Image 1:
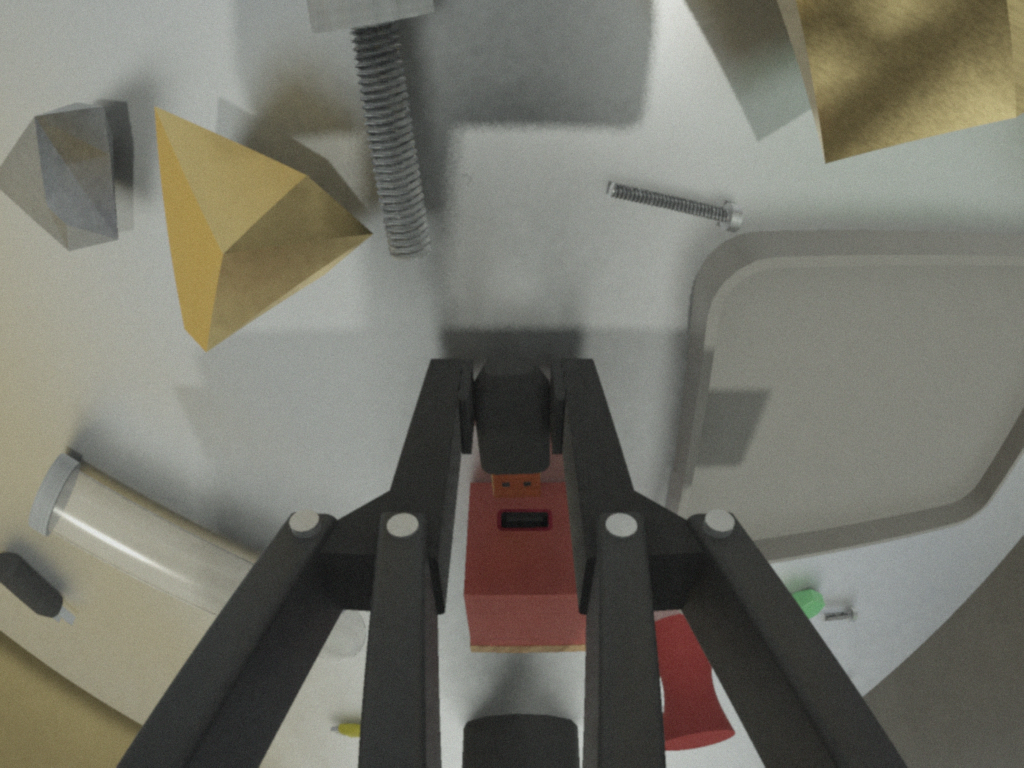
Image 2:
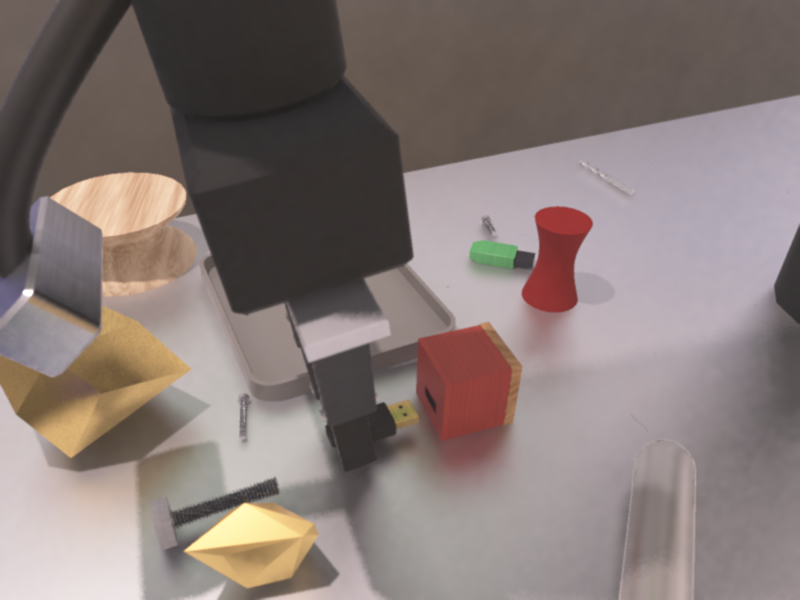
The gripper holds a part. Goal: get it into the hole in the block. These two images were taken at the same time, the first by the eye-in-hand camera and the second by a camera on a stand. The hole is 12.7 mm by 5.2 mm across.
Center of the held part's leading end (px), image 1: (517, 491)
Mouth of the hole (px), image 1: (524, 519)
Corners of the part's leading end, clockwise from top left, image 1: (494, 485), (540, 483), (540, 497), (494, 498)
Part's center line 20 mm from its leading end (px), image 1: (514, 438)
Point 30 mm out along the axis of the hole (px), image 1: (526, 443)
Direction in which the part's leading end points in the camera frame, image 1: [0.05, 0.76, 0.65]
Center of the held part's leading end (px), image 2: (414, 410)
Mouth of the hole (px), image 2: (430, 399)
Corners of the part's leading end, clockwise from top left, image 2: (409, 398), (419, 416), (419, 423), (408, 405)
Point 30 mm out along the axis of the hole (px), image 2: (369, 414)
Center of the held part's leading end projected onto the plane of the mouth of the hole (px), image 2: (431, 406)
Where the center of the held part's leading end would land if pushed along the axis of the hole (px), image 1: (517, 511)
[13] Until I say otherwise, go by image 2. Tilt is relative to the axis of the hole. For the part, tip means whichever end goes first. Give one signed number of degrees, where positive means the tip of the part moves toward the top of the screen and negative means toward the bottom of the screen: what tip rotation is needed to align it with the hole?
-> -2
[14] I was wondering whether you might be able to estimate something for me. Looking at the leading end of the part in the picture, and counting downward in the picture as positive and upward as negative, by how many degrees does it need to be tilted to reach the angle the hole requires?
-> +2°
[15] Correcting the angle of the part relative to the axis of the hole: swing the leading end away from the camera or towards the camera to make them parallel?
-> Towards
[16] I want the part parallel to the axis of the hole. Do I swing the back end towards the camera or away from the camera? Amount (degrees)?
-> 2° away
